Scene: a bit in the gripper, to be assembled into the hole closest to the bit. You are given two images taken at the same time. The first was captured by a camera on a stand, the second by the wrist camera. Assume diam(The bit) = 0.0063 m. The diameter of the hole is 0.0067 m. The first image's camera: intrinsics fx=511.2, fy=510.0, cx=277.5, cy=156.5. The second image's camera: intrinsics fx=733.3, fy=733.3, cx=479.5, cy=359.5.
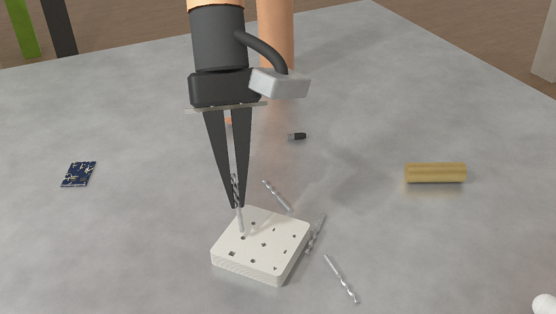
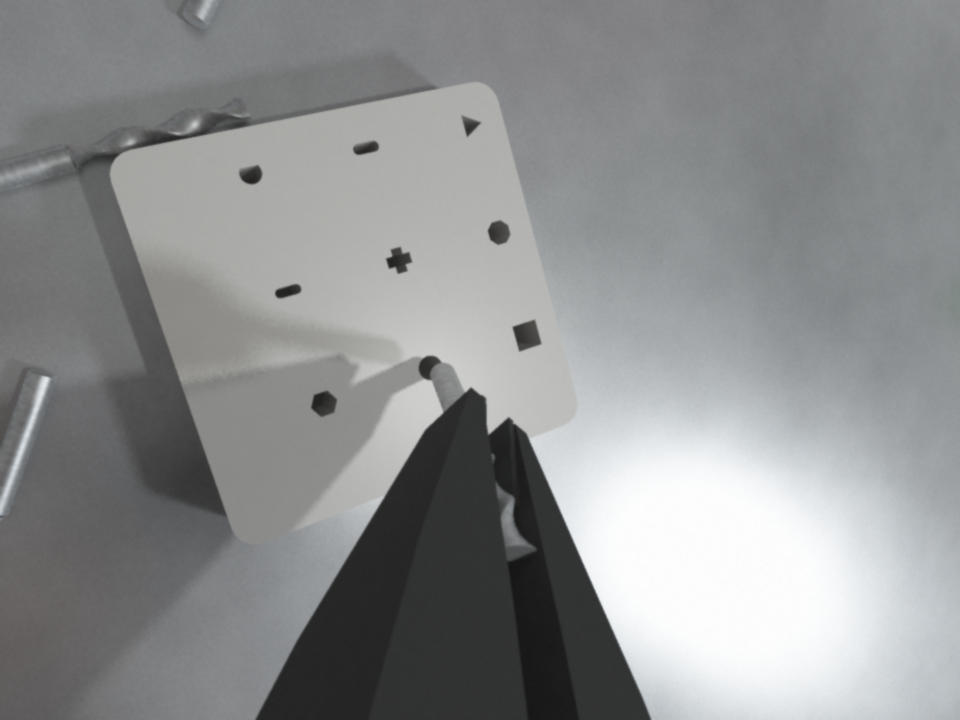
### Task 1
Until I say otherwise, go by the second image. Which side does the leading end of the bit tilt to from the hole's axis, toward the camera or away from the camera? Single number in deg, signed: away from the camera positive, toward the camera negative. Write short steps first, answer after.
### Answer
Leading end at x=442, y=373
50 mm back along its center line: x=481, y=466
If it were straight, that would be at x=526, y=389
The difference has a component of 25.4 px toward the camera
At about 4.88 px/mm, that's 25.4 / 4.88 = 5.2 mm
Its tail end leans asin(5.2 / 50) = 6° that way, so its leading end points away from the camera
=> 6
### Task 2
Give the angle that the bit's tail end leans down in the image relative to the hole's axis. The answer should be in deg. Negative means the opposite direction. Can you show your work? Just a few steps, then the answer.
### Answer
Leading end at x=442, y=373
50 mm back along its center line: x=481, y=466
If it were straight, that would be at x=526, y=389
The difference has a component of 84.4 px down in the image
At about 5.34 px/mm, that's 84.4 / 5.34 = 15.8 mm
Its tail end leans asin(15.8 / 50) = 18° that way, so its leading end points up in the image
=> 18
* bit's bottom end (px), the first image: x=242, y=231
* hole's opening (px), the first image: x=243, y=237
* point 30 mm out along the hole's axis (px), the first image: x=241, y=220
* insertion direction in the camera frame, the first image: [0.02, 0.81, 0.59]
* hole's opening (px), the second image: x=430, y=367
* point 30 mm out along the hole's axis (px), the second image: x=470, y=374
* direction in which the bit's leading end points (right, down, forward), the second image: [-0.19, -0.33, 0.92]
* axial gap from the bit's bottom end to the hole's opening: 10.1 mm
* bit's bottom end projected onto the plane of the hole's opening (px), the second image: x=430, y=371
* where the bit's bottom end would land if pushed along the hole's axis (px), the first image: x=242, y=237
